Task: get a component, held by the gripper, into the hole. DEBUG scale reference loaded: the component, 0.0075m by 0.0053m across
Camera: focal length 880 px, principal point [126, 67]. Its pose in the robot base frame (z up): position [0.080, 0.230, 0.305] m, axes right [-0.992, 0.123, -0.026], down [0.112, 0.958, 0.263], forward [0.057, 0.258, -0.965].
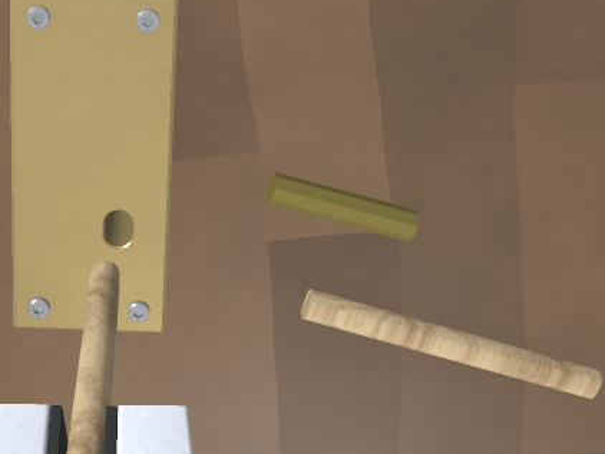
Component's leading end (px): [105, 279]
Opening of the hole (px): [118, 229]
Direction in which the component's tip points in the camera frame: [0.03, -0.26, 0.96]
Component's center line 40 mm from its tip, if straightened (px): [91, 422]
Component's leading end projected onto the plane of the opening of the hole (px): [109, 241]

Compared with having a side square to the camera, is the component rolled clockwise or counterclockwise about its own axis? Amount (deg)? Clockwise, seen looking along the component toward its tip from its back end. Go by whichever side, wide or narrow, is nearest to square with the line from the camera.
Counterclockwise, 6°

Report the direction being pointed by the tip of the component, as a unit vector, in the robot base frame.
[0.00, 0.00, -1.00]

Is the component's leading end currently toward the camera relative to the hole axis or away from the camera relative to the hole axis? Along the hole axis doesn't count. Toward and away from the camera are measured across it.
Away

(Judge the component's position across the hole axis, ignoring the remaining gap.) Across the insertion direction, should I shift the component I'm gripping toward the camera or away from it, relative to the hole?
I should shift it toward the camera.

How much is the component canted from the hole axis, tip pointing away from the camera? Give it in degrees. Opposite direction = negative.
0

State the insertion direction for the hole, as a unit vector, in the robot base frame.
[0.00, 0.00, -1.00]

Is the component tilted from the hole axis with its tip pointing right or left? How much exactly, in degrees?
0°

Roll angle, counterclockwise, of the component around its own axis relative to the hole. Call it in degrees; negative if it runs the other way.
+2

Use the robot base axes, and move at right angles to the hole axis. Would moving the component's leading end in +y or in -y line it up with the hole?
-y
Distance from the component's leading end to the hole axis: 3.3 mm
